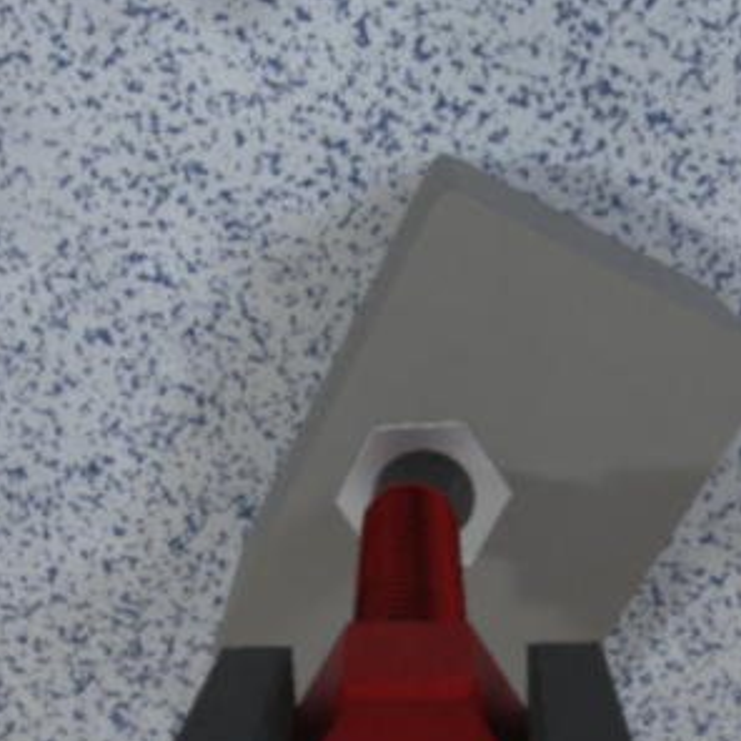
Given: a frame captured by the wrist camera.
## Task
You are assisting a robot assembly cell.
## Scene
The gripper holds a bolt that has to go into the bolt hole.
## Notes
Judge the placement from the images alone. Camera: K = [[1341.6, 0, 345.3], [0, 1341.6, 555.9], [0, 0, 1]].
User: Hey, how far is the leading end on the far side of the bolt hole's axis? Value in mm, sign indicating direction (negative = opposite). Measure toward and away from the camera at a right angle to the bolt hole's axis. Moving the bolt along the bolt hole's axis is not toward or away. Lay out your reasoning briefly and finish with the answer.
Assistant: Leading end at [410, 524], bolt hole at [423, 498]
Gap along the axis ≈ 10.4 mm
Pushed straight in, it lands at [410, 501]
Its miss has a component of 2.7 px further from the camera
Scale that way ≈ 5.51 px/mm
Offset = 2.7 / 5.51 = 0.5 mm
Answer: 0.5

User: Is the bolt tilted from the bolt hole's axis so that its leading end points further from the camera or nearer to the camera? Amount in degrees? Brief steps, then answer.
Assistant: If it were straight, the bolt would be seen about 22° from end-on
It's seen about 22° from end-on
Its rear end leans 22 - 22 = 0°
Answer: 0 degrees

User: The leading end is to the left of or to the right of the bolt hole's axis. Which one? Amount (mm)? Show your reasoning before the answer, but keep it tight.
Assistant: Leading end at [410, 524], bolt hole at [423, 498]
Gap along the axis ≈ 10.4 mm
Pushed straight in, it lands at [410, 501]
Its miss has a component of 13.4 px to the left
Scale that way ≈ 5.91 px/mm
Offset = 13.4 / 5.91 = 2.3 mm
Answer: 2.3 mm left

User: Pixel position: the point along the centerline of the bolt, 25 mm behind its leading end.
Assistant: [409, 590]

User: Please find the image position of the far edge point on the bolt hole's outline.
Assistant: [423, 546]

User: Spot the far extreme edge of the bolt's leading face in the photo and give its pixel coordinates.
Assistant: [410, 565]

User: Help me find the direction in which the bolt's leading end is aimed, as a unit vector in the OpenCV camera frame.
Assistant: [0.04, -0.40, 0.92]

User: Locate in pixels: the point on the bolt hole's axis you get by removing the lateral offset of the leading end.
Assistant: [423, 521]
